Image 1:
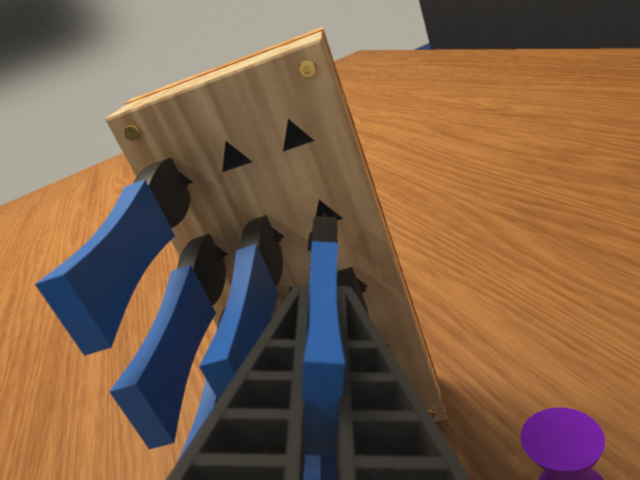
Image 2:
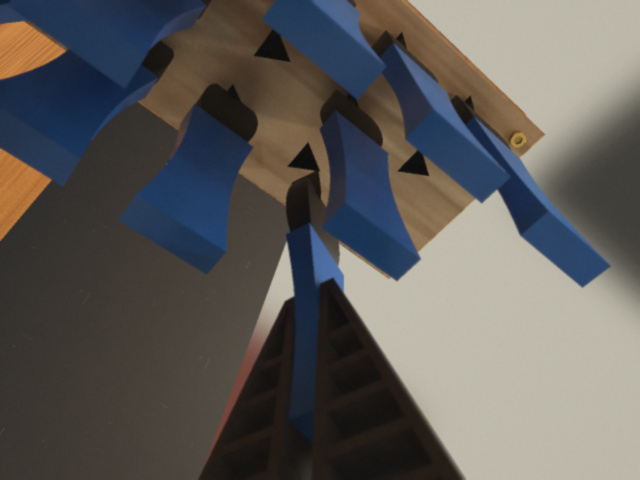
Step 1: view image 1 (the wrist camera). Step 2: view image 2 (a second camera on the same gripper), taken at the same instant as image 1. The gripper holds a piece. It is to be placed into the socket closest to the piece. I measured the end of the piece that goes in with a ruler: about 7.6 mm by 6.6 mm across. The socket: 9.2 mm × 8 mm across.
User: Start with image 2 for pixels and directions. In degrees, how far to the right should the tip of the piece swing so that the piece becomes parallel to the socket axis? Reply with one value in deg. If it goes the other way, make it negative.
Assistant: 3
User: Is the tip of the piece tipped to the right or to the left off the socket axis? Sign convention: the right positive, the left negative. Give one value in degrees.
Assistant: -3
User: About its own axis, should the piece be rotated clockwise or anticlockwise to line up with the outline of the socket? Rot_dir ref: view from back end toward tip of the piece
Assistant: anticlockwise
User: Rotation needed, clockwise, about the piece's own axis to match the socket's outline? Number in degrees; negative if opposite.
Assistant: -23
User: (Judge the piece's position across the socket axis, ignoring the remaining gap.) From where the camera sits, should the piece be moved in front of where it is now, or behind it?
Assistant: in front
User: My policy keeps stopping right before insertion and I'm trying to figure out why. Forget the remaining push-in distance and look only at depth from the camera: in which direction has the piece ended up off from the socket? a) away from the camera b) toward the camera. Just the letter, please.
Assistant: a
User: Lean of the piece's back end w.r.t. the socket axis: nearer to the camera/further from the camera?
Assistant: further
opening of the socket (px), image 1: (325, 215)
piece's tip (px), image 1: (323, 227)
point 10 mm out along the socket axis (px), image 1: (325, 230)
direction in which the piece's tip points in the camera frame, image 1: [0.01, -0.36, 0.93]
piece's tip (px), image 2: (309, 182)
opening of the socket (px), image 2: (305, 160)
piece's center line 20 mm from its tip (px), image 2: (313, 227)
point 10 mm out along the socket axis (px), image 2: (304, 175)
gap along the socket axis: 11.3 mm
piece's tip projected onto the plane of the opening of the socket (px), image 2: (309, 164)
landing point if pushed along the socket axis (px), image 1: (323, 210)
